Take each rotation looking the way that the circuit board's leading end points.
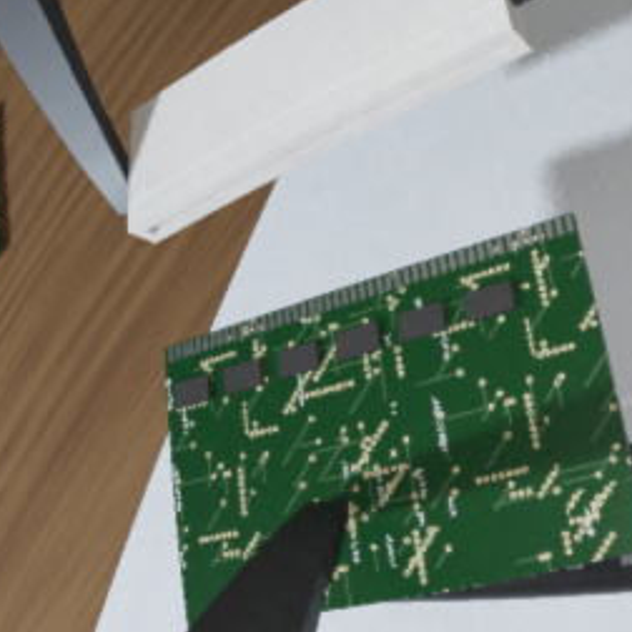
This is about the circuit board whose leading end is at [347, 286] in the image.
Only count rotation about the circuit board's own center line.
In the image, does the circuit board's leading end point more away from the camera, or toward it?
Away

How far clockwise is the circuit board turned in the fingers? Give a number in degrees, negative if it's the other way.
-20.3

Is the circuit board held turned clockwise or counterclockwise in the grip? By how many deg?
20.3° counterclockwise
